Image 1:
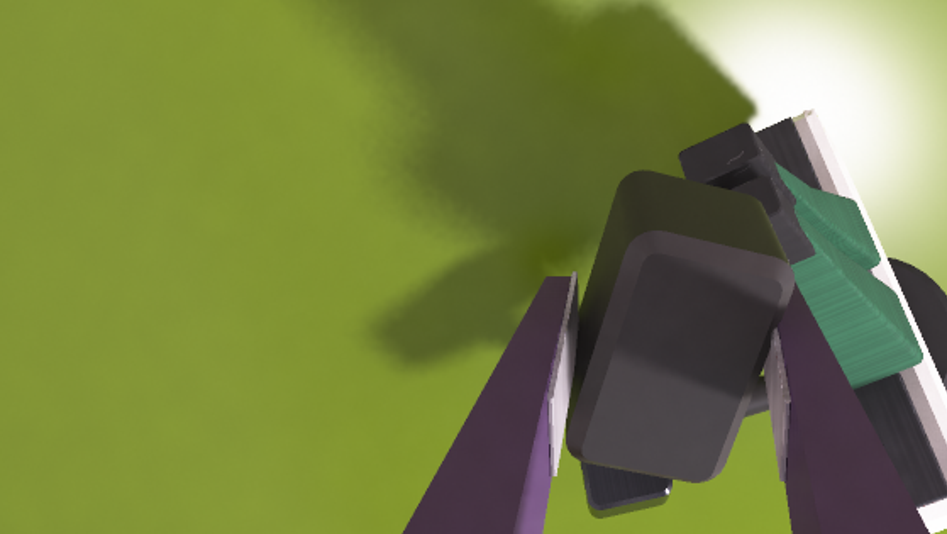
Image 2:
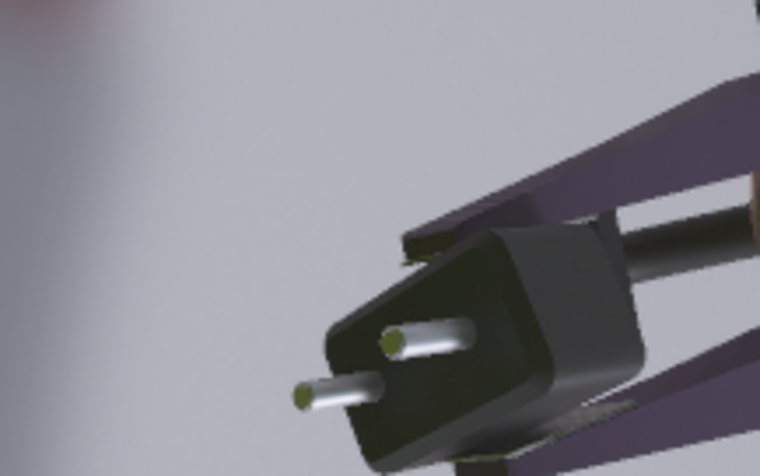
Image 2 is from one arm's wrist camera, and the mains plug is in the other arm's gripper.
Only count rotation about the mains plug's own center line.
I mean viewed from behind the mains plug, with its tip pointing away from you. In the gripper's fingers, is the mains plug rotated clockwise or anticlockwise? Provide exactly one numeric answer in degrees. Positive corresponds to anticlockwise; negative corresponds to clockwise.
-17

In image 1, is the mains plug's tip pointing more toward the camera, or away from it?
away

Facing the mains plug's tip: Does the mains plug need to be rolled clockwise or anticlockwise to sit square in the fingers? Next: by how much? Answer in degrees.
clockwise, 17°

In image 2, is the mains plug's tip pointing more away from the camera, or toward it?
toward

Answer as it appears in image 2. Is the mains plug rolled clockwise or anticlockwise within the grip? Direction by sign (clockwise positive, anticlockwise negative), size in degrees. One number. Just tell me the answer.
-17
